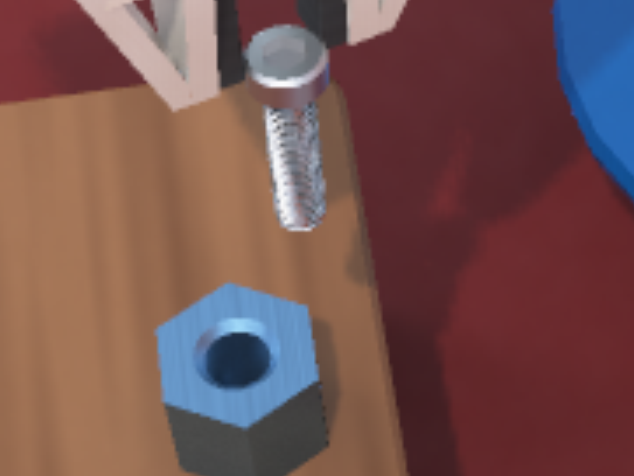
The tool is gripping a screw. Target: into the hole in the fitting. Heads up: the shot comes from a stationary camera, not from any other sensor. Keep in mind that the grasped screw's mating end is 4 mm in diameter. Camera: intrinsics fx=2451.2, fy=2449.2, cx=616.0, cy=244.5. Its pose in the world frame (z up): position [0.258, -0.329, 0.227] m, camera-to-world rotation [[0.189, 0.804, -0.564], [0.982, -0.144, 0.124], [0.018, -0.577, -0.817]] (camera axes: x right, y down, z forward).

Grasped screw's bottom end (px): (300, 213)
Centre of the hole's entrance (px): (236, 353)
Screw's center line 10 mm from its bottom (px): (292, 129)
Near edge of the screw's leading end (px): (304, 232)
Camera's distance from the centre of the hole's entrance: 21.0 cm
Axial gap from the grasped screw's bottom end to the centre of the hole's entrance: 19 mm
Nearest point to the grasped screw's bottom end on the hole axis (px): (209, 219)
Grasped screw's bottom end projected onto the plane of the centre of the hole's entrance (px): (320, 347)
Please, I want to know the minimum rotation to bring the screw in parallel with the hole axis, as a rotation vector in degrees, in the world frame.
[2, 3, 0]
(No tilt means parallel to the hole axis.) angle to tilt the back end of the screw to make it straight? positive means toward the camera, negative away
+3°
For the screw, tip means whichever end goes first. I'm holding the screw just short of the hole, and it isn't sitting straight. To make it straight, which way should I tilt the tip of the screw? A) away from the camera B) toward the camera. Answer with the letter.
A
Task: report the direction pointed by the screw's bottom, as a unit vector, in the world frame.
[0.05, -0.03, -1.00]
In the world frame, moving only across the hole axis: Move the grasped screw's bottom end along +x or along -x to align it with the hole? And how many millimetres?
1 mm -x
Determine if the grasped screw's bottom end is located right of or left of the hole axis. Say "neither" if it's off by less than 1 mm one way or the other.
Right
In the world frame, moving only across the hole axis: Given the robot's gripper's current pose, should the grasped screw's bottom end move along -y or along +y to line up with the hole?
-y
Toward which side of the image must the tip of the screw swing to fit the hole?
Right
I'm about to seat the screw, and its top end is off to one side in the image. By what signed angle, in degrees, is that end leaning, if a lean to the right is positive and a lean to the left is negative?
2°
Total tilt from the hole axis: 3°
